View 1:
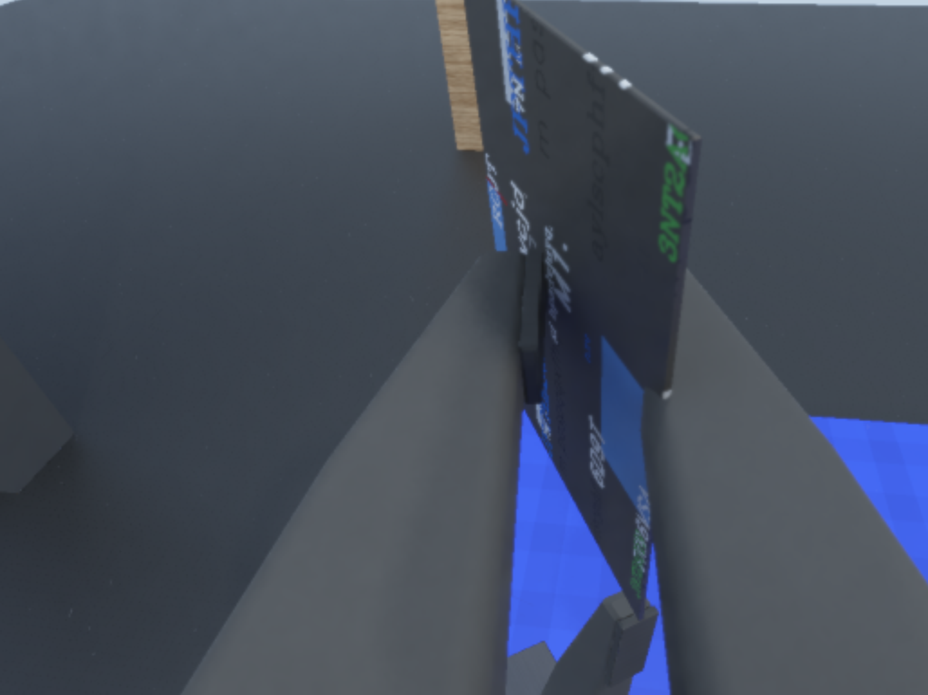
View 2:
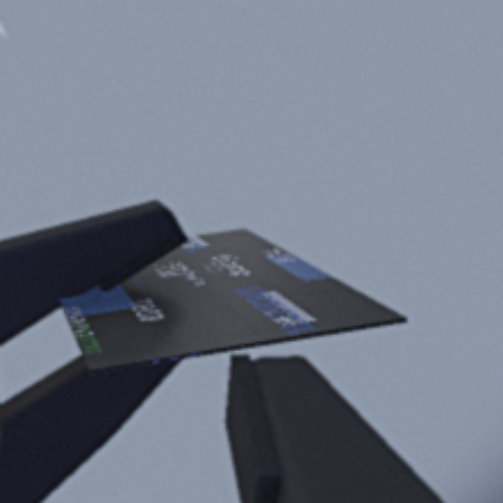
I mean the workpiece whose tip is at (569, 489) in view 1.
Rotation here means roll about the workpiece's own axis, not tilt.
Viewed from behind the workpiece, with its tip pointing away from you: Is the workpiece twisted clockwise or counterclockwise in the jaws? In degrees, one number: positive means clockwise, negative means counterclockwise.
-25
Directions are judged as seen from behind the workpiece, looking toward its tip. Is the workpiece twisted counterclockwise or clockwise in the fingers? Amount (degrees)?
25 degrees counterclockwise
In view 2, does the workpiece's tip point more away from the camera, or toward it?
Toward
